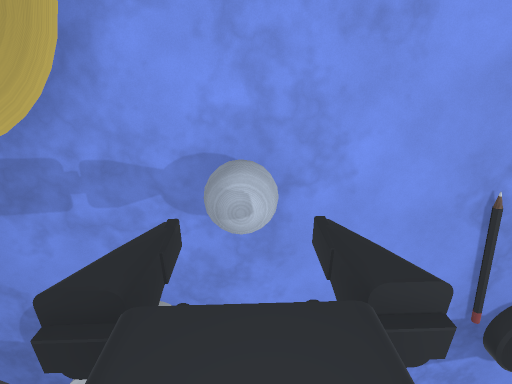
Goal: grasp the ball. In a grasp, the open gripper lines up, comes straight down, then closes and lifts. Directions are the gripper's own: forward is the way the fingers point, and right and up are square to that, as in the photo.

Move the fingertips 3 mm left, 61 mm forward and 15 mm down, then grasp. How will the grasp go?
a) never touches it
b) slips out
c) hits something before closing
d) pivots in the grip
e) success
e
